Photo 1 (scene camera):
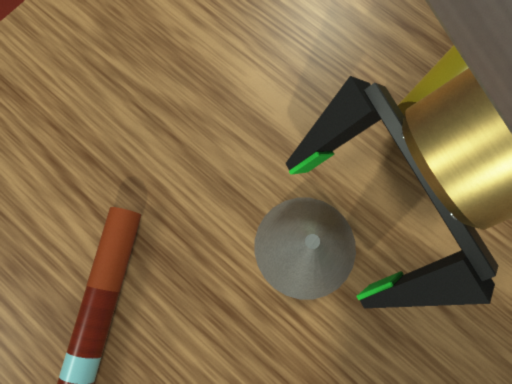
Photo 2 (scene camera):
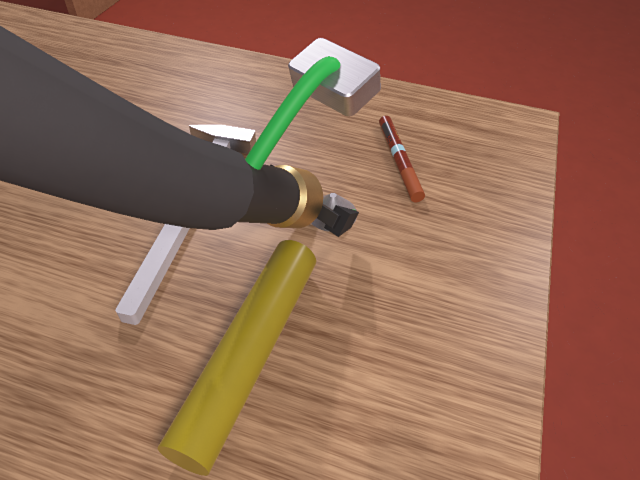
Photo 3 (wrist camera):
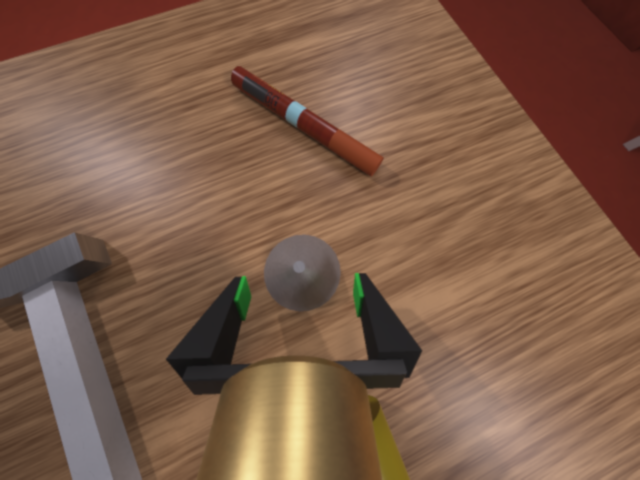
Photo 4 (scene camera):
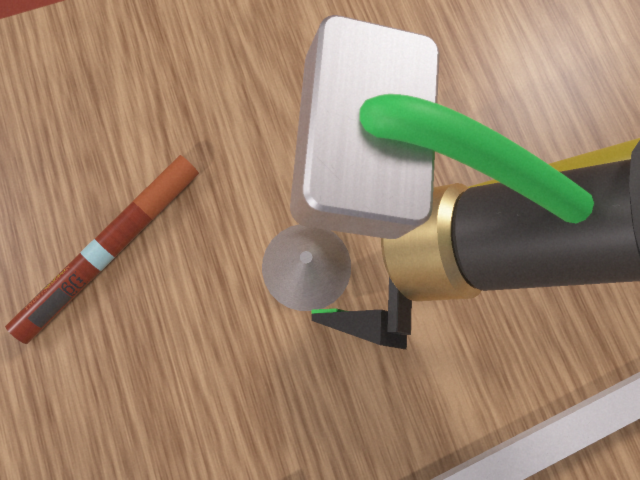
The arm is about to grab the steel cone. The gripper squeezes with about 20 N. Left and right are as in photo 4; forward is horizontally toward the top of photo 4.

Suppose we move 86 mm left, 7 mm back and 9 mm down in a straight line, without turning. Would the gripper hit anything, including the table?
No
